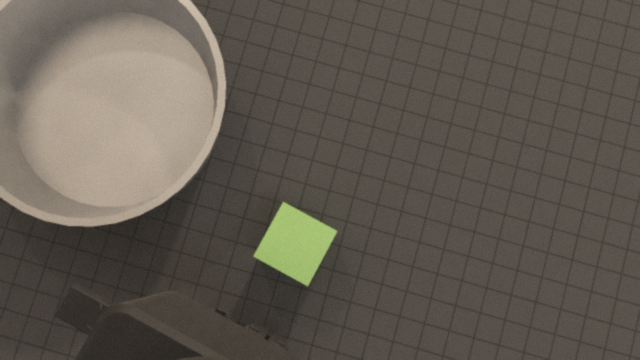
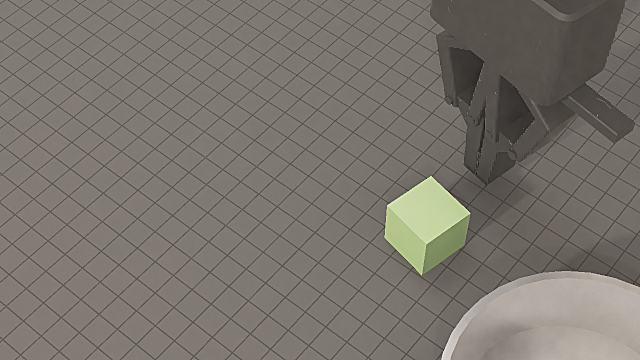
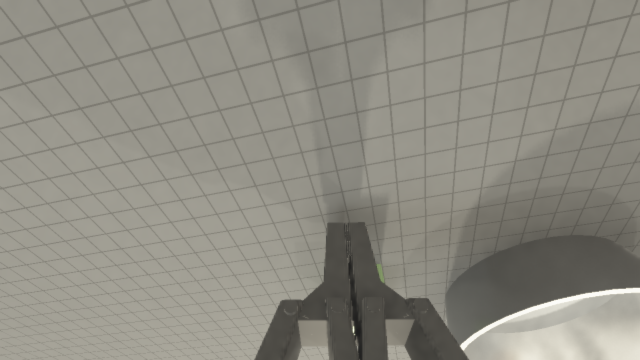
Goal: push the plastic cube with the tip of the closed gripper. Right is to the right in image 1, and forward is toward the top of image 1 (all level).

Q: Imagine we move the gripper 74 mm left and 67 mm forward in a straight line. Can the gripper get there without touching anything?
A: No
